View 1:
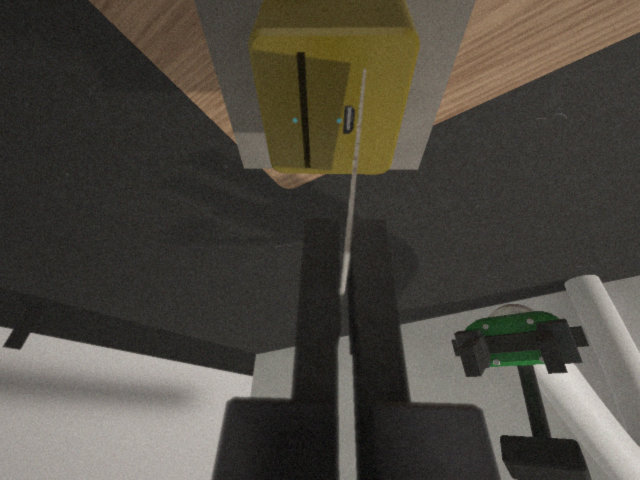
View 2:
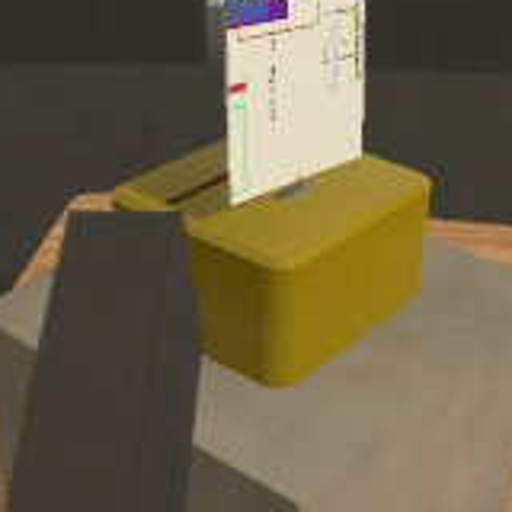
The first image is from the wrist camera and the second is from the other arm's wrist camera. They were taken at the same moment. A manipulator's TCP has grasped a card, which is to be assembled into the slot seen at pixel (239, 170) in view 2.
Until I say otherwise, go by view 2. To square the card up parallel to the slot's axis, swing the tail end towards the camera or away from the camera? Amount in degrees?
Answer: 7° towards
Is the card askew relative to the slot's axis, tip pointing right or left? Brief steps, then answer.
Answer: Tip at (300, 179)
30 mm back along its center line: (300, 66)
If it were straight, that would be at (304, 70)
The difference has a component of 4.0 px left
At about 3.99 px/mm, that's 4.0 / 3.99 = 1.0 mm
Its tail end leans asin(1.0 / 30) = 2° that way, so its tip points right
=> right
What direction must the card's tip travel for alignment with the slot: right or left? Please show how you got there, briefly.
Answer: Tip at (300, 179), slot at (239, 170)
Gap along the axis ≈ 5.8 mm
Pushed straight in, it lands at (299, 199)
Its miss has a component of 60.5 px right
Scale that way ≈ 3.69 px/mm
Offset = 60.5 / 3.69 = 16.4 mm
=> left
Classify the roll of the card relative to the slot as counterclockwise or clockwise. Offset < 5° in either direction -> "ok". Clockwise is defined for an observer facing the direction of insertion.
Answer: ok
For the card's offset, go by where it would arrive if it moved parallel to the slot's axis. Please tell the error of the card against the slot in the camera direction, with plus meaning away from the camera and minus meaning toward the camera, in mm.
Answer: -17.4 mm
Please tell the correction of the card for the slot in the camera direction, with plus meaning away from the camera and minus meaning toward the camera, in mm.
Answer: +17.4 mm
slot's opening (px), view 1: (304, 120)
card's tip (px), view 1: (357, 134)
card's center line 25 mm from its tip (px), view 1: (354, 169)
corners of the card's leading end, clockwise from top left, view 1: (363, 72), (365, 73), (353, 179), (351, 179)
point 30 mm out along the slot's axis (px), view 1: (300, 165)
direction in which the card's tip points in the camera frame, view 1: [0.13, -0.77, 0.62]
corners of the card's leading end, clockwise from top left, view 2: (232, 204), (356, 157), (358, 157), (235, 204)
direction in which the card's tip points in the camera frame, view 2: [0.00, 0.91, 0.41]
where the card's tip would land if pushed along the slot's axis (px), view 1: (357, 126)
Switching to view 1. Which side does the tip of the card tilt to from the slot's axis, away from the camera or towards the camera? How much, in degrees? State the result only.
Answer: 5° away
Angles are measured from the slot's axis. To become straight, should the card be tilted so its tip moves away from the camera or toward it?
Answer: It should be tilted so its tip moves toward the camera.
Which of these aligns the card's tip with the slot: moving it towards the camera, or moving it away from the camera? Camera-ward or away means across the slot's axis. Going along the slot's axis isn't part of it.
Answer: towards
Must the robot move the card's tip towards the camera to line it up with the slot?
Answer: yes
